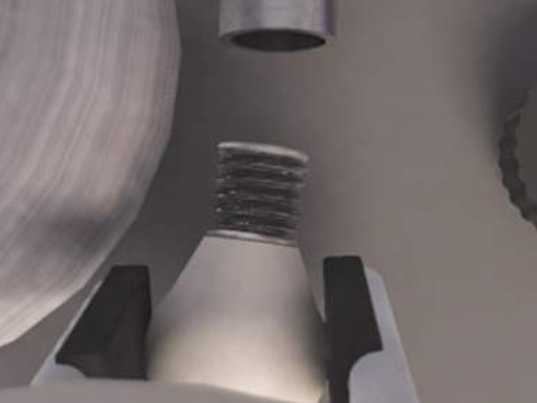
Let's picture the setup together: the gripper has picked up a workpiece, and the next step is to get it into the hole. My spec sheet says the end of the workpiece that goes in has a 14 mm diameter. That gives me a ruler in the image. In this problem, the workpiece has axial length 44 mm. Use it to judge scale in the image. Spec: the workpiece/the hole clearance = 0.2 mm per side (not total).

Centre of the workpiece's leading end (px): (263, 149)
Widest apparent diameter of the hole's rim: 95 px
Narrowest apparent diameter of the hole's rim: 21 px
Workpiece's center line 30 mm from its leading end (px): (237, 351)
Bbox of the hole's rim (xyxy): [231, 30, 325, 51]
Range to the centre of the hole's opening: 16.4 cm
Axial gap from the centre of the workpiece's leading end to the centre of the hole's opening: 17 mm
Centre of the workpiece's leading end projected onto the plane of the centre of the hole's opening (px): (266, 37)
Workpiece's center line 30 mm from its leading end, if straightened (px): (258, 352)
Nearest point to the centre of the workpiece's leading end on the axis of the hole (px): (276, 151)
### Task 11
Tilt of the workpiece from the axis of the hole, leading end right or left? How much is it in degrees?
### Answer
Right, 6°
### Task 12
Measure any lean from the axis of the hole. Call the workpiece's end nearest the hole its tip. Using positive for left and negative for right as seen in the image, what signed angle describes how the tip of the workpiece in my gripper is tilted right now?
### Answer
-6°
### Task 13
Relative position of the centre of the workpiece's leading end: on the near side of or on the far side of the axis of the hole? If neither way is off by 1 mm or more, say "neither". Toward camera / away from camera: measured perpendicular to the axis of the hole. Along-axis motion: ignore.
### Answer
Near side
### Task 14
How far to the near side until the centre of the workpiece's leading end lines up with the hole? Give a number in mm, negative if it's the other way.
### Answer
-3
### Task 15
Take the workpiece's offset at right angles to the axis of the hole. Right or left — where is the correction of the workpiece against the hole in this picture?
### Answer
Right
